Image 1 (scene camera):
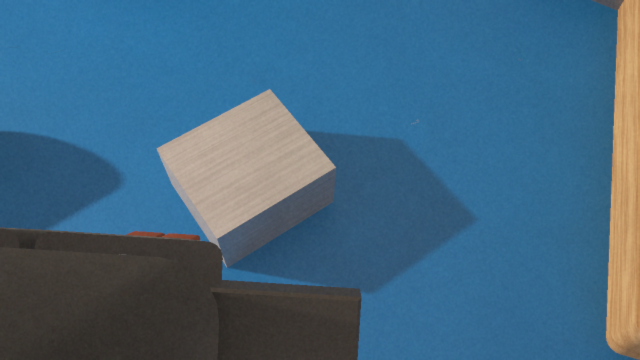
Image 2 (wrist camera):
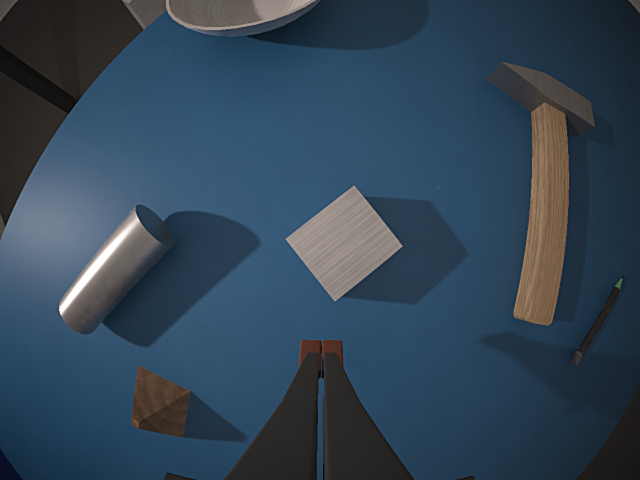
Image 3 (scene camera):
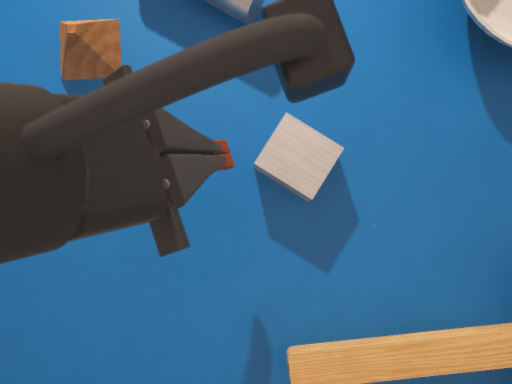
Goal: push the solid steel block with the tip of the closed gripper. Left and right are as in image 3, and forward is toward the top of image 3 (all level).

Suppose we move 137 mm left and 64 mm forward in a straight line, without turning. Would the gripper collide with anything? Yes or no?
No
